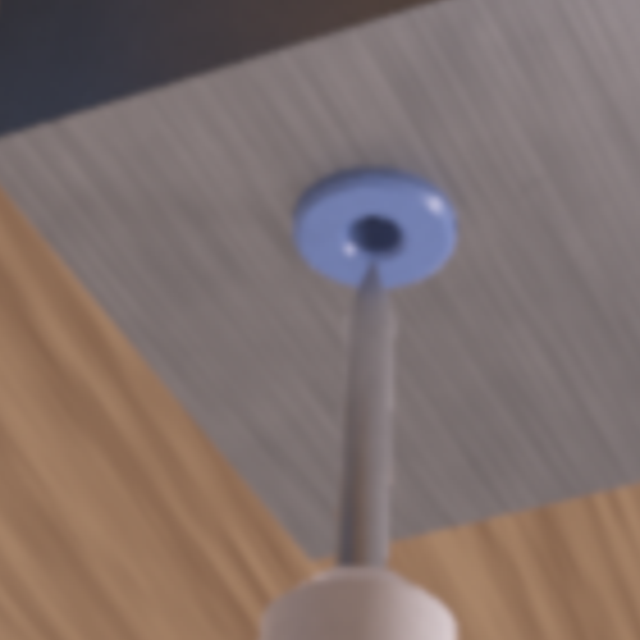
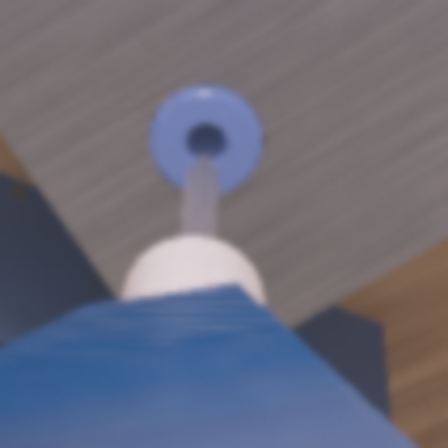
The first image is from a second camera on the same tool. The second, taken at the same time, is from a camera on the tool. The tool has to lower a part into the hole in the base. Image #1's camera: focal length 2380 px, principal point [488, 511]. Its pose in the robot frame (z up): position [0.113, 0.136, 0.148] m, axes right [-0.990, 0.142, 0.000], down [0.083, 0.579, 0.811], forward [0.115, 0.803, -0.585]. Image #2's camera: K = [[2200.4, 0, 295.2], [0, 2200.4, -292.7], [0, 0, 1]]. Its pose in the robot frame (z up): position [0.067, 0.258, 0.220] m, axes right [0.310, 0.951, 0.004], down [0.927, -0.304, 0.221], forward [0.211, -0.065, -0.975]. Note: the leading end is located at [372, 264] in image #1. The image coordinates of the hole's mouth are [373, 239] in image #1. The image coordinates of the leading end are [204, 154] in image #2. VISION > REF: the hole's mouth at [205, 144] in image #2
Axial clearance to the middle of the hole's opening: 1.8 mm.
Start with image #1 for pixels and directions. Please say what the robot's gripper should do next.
It's lined up and straight, so slide it straight in.
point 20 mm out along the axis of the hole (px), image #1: [362, 543]
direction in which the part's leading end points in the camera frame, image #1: [0.00, -0.81, 0.58]
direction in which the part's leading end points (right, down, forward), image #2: [-0.01, -0.22, 0.98]
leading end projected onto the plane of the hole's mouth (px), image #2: [205, 144]
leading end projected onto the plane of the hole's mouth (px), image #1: [373, 238]
